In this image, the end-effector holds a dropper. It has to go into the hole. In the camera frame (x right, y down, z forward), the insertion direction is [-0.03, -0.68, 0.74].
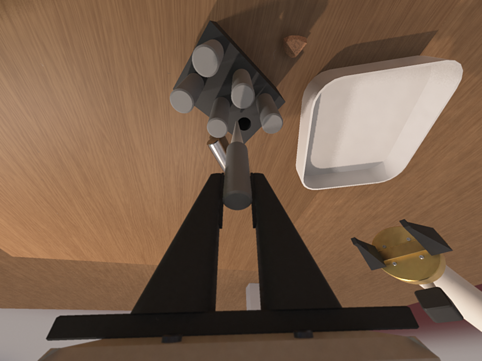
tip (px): [236, 122]
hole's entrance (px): [244, 124]
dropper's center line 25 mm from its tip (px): [236, 133]
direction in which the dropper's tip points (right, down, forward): [-0.03, -0.68, 0.74]
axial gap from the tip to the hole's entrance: 0.0101 m
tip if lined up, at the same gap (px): [244, 128]
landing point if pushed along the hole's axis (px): [236, 117]
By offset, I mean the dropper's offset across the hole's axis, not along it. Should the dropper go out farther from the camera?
Yes
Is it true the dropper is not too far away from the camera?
Yes
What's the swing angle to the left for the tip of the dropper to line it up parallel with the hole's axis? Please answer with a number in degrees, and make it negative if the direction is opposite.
0
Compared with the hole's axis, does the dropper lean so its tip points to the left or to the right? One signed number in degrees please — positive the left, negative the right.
0
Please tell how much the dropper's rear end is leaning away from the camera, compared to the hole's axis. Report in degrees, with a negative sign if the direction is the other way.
0
